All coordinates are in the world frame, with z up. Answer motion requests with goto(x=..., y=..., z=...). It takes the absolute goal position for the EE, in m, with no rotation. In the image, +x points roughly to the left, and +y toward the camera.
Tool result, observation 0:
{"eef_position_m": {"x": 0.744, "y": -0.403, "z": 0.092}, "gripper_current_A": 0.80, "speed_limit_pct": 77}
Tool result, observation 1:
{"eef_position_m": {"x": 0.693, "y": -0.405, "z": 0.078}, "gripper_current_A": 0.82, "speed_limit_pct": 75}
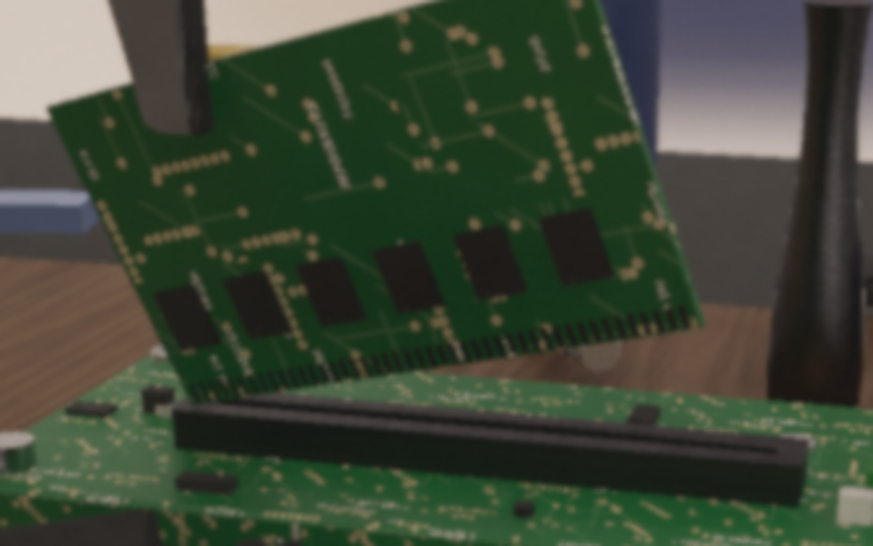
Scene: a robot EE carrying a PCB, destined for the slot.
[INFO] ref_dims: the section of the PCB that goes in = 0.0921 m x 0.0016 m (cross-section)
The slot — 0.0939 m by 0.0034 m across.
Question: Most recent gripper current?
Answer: 0.82 A
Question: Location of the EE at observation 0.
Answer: {"x": 0.744, "y": -0.403, "z": 0.092}
